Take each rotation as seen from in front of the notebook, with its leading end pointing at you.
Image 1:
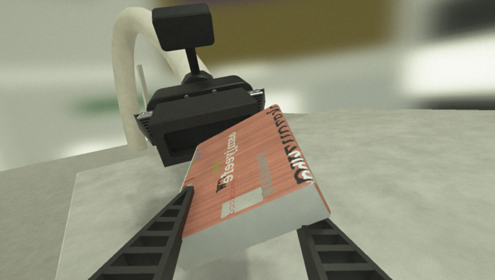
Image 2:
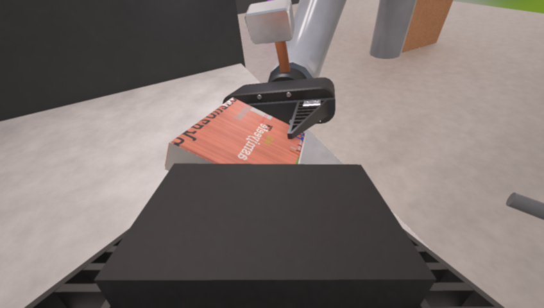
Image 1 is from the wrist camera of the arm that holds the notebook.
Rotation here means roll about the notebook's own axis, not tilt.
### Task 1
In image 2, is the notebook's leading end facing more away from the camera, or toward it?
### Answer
Toward

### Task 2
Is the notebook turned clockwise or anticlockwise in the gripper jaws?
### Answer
Clockwise

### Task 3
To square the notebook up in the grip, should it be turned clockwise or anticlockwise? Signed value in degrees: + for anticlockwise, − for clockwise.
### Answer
+30.3
